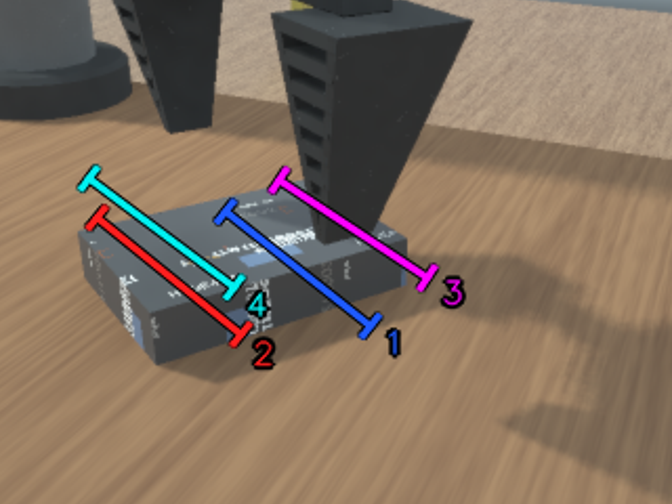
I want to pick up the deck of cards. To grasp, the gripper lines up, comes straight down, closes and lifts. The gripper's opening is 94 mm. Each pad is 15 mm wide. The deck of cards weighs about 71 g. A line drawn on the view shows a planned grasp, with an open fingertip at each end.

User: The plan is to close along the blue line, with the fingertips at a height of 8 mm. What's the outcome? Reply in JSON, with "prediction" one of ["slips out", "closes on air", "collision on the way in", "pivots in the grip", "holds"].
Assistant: {"prediction": "holds"}
